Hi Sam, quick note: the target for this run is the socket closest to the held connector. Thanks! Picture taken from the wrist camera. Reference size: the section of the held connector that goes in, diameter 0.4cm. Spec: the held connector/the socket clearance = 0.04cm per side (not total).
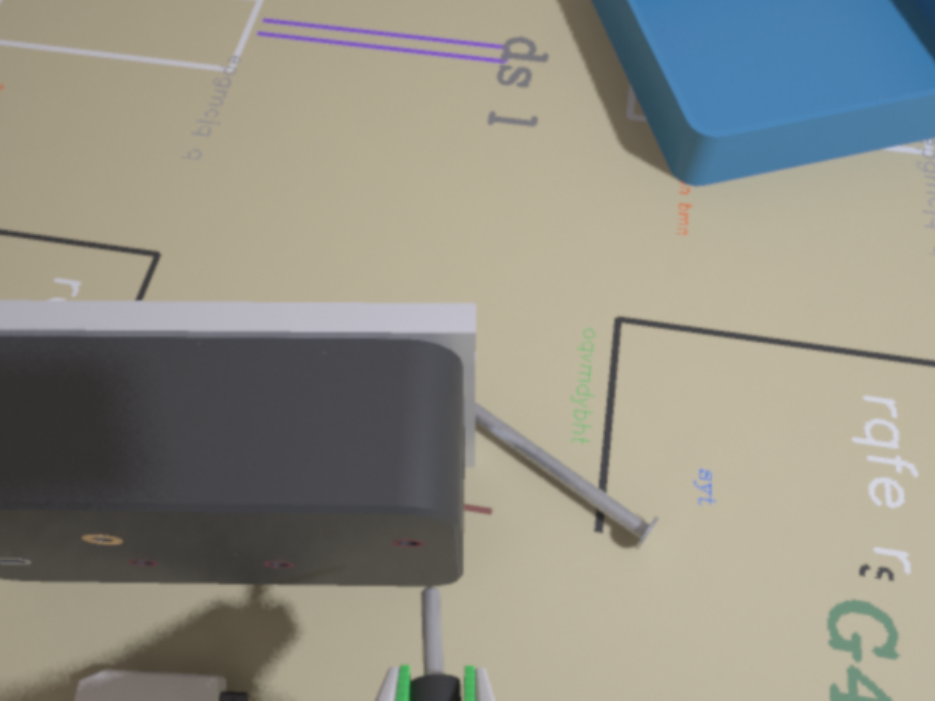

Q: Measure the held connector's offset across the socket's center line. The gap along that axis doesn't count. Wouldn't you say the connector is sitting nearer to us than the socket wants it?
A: Yes
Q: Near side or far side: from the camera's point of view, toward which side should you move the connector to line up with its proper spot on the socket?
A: Far side
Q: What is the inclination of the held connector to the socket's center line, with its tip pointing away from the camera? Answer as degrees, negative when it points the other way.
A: 14
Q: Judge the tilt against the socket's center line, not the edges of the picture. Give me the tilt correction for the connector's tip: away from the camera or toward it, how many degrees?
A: Toward the camera, 14°
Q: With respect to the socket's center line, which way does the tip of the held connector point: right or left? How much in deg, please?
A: left, 4°
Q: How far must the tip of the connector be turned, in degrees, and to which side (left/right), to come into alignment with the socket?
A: 4 degrees, right
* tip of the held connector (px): [430, 589]
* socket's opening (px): [408, 543]
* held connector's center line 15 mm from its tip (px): [433, 666]
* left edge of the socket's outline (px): [396, 543]
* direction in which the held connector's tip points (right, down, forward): [-0.07, -0.75, 0.66]
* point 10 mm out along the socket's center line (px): [405, 592]
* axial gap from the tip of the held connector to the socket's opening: 10 mm
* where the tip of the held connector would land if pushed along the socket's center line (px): [432, 540]
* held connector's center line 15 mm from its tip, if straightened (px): [427, 670]
